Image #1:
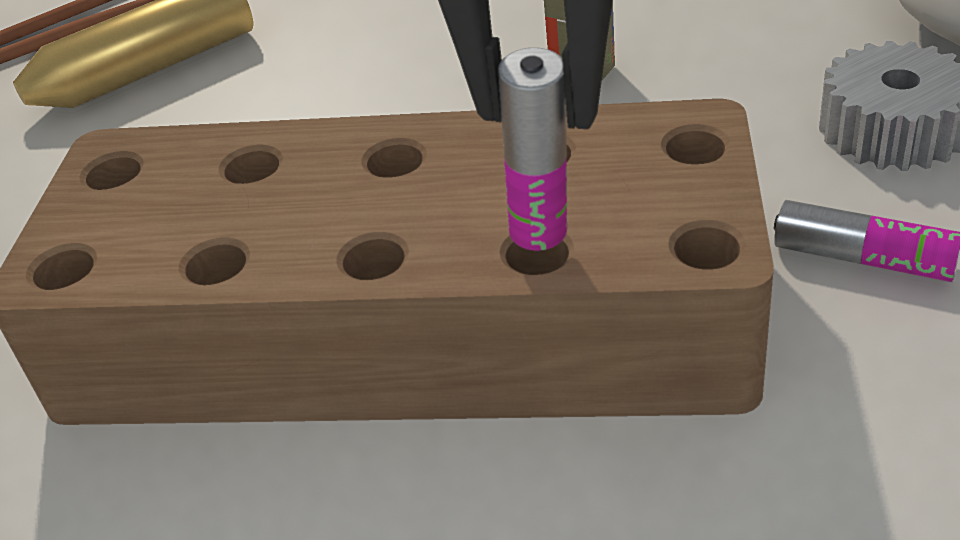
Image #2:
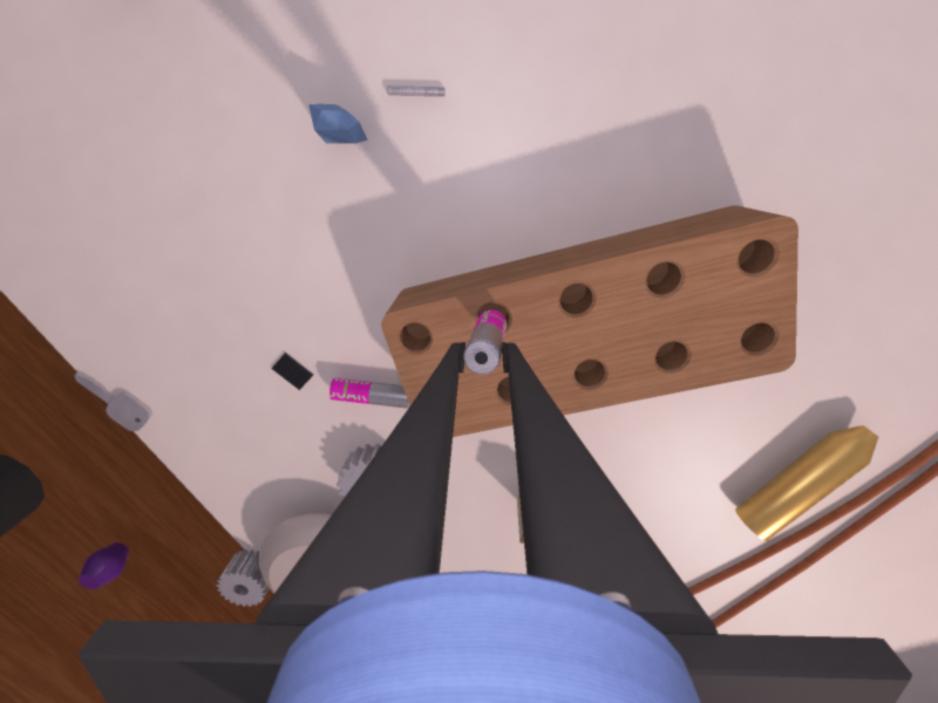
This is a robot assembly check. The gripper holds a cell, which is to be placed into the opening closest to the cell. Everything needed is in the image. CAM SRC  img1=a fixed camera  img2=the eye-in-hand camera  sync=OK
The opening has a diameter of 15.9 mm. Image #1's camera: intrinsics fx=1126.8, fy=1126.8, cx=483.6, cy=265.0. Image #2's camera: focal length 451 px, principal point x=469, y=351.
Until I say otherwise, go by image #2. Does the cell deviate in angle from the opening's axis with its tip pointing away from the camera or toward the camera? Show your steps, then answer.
Tip at x=491, y=324
50 mm back along its center line: x=481, y=357
If it were straight, that would be at x=491, y=369
The difference has a component of 11.2 px toward the camera
At about 2.35 px/mm, that's 11.2 / 2.35 = 4.8 mm
Its back end leans asin(4.8 / 50) = 6° that way, so its tip points away from the camera
Final answer: away

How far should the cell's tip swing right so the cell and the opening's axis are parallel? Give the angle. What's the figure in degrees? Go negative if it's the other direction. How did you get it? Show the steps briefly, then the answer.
Tip at x=491, y=324
50 mm back along its center line: x=481, y=357
If it were straight, that would be at x=491, y=369
The difference has a component of 10.1 px left
At about 2.61 px/mm, that's 10.1 / 2.61 = 3.9 mm
Its back end leans asin(3.9 / 50) = 4° that way, so its tip points right
Final answer: -4

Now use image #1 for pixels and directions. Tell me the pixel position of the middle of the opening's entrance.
x=536, y=249

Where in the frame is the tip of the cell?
x=538, y=230

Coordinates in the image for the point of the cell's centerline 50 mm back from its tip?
x=531, y=66

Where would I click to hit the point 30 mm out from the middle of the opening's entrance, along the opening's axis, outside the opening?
x=526, y=151

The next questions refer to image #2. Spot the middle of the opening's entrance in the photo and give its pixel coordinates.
x=493, y=319

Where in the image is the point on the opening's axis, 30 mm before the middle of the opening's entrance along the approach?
x=493, y=342

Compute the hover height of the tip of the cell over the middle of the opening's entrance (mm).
6.6 mm

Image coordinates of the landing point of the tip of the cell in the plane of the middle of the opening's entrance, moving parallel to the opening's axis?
x=491, y=319

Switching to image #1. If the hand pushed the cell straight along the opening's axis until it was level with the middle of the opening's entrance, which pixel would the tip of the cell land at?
x=540, y=250

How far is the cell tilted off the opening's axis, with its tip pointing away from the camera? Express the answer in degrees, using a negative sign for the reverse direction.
7
